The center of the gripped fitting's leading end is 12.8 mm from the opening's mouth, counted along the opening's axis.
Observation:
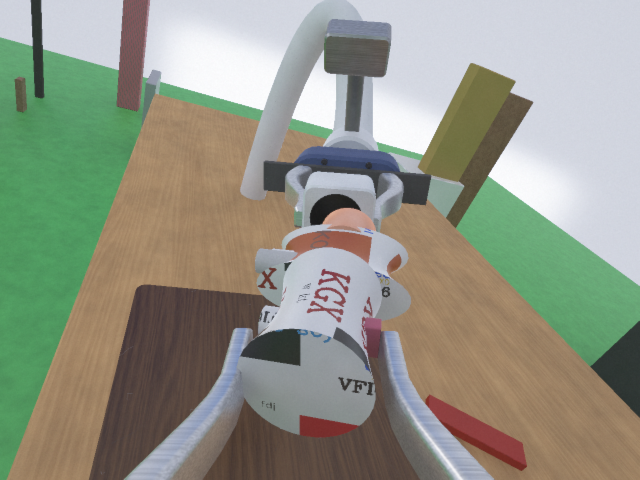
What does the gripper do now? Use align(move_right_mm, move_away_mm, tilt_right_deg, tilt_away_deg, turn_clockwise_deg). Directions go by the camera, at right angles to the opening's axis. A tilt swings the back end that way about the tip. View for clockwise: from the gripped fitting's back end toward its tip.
align(-7.6, -0.1, 6, 1, 0)
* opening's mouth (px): (335,218)
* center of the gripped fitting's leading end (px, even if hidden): (349,229)
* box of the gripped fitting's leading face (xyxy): [329, 209, 370, 247]
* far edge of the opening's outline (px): (335,242)
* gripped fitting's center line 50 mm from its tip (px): (335,278)
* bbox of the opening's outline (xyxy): [309, 193, 362, 242]
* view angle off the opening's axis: 22.2°
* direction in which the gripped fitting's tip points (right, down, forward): [0.19, -0.40, 0.90]
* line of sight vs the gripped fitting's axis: 23.7°
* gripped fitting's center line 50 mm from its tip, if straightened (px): (349,280)
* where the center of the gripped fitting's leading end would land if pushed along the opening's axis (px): (349,219)
